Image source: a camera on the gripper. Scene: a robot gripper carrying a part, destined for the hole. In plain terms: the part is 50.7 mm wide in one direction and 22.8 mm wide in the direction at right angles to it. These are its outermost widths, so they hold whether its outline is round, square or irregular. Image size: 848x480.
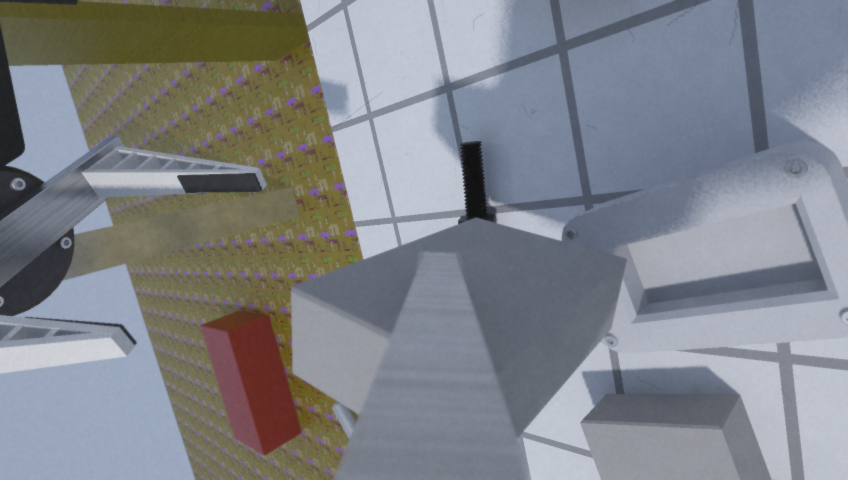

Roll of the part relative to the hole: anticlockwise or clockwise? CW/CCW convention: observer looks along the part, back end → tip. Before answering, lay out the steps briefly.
Across its tip, its midline runs from (475, 248) to (617, 292)
Matched to the hole, that would run from (480, 284) to (613, 249)
So it's rolled about 31° clockwise
So: clockwise

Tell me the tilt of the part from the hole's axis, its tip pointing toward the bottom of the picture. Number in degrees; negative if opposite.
4

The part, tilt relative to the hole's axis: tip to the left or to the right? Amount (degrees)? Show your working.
Tip at (540, 268)
50 mm back along its center line: (454, 324)
If it were straight, that would be at (436, 328)
The difference has a component of 18.5 px to the right
At about 3.34 px/mm, that's 18.5 / 3.34 = 5.5 mm
Its back end leans asin(5.5 / 50) = 6° that way, so its tip points to the left
So: left, 6°
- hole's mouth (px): (703, 268)
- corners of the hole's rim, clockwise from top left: (608, 250), (794, 204), (827, 292), (634, 317)
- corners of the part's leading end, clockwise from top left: (479, 219), (624, 259), (610, 324), (472, 276)
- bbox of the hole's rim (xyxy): [608, 204, 827, 317]
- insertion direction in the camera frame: [0.69, -0.26, 0.68]

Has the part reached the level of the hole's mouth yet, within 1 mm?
no
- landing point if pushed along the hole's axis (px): (572, 250)
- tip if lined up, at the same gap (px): (679, 292)
